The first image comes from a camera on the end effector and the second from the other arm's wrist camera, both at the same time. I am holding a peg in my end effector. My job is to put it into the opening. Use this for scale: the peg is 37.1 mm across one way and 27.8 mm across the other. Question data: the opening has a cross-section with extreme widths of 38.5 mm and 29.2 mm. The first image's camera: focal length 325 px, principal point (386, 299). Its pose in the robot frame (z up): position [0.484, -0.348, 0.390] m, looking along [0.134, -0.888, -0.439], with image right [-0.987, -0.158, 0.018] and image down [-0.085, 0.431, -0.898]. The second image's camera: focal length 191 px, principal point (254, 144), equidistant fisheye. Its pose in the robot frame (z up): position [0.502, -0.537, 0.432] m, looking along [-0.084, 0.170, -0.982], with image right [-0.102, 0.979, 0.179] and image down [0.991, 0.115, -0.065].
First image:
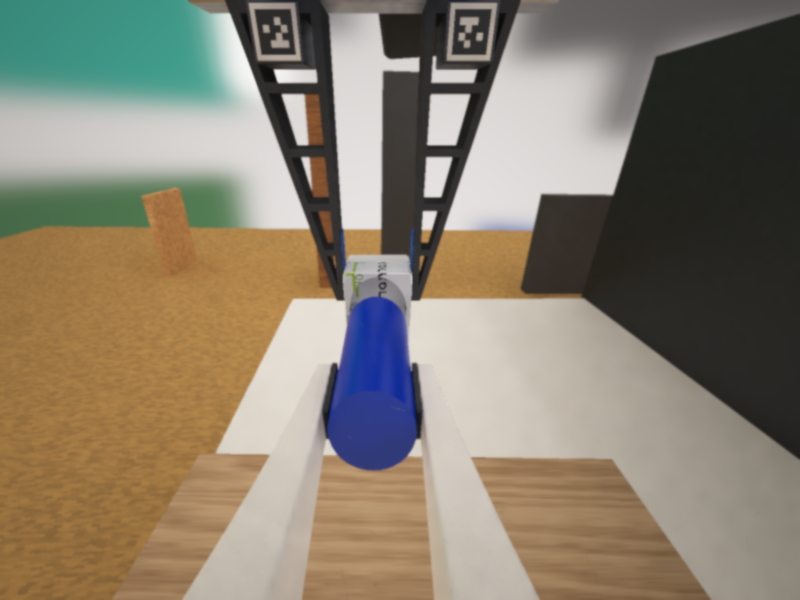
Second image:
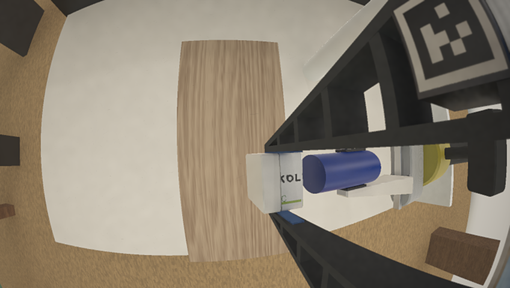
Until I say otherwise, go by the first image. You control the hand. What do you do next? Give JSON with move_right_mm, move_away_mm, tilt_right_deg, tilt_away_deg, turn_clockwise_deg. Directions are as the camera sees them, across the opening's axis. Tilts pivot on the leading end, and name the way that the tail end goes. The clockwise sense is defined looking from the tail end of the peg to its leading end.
{"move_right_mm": 0.0, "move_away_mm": 0.1, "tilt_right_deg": 0, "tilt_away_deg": 0, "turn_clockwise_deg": 0}
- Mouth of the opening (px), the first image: (377, 311)
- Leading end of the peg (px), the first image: (376, 331)
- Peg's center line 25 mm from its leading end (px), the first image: (375, 368)
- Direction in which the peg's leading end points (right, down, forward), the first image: [0.00, -0.49, 0.87]
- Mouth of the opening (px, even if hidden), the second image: (288, 176)
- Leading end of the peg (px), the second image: (311, 174)
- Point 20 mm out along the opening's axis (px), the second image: (313, 173)
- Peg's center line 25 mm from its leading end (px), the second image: (338, 170)
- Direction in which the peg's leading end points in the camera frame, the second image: [-0.97, 0.04, -0.24]
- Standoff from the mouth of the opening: 17.8 mm
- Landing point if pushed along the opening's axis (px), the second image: (288, 176)
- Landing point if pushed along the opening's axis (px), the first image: (377, 311)
